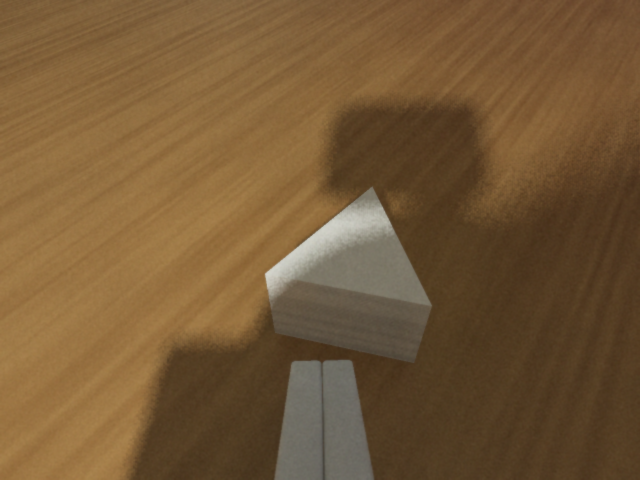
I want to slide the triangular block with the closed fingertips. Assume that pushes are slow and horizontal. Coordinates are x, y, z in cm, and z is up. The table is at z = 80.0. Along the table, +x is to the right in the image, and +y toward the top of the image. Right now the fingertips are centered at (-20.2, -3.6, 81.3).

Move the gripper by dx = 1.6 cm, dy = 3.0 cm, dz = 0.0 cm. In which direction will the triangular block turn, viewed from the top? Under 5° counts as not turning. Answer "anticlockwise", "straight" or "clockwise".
anticlockwise
